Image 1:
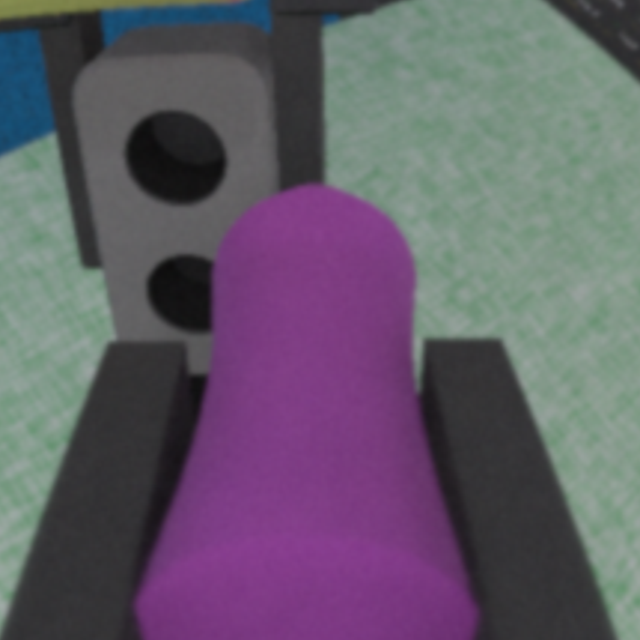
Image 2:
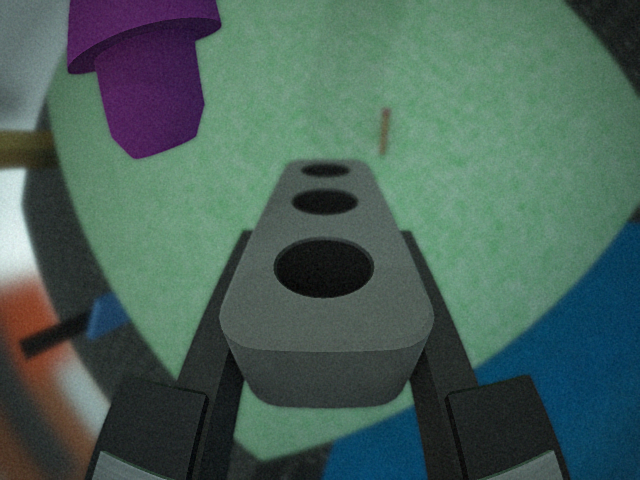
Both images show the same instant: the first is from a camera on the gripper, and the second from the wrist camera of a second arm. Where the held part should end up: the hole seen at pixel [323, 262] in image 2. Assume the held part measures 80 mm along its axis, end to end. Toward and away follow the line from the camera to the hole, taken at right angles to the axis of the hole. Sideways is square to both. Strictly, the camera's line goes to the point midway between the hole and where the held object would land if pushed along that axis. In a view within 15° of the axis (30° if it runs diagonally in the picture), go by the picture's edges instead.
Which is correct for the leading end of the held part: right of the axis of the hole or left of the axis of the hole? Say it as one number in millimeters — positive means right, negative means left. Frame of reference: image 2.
-28
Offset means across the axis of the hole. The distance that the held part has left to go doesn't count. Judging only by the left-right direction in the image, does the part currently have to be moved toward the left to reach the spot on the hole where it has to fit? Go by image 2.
No
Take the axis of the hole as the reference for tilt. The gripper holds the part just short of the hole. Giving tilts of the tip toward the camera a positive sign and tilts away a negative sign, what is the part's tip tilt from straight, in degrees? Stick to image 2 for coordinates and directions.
-2°
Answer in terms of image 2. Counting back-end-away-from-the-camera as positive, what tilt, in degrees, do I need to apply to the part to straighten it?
2 degrees
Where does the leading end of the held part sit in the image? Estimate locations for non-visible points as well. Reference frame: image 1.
(315, 225)
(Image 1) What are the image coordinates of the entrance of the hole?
(174, 159)
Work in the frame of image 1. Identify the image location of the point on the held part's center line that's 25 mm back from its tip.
(314, 303)
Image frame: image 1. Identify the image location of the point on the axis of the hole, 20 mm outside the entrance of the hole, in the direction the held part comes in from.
(148, 207)
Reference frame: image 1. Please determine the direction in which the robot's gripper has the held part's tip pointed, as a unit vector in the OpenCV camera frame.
[0.03, -0.55, 0.84]
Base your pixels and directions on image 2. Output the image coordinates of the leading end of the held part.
(164, 145)
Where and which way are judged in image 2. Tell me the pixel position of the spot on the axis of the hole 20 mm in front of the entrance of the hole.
(323, 166)
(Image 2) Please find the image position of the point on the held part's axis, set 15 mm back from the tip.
(147, 68)
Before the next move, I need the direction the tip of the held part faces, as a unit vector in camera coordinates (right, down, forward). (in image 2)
[0.06, 0.81, 0.59]
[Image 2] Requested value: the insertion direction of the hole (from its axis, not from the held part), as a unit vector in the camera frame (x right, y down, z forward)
[-0.01, 0.85, 0.53]
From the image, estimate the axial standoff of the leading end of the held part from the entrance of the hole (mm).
26
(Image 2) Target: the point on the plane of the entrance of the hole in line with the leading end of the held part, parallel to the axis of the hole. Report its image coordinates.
(192, 260)
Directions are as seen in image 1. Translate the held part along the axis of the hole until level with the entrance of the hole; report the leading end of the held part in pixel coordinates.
(326, 160)
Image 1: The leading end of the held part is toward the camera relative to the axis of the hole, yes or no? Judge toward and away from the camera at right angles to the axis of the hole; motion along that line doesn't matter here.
yes
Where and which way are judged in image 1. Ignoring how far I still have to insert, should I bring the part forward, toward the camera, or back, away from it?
I should bring it back.
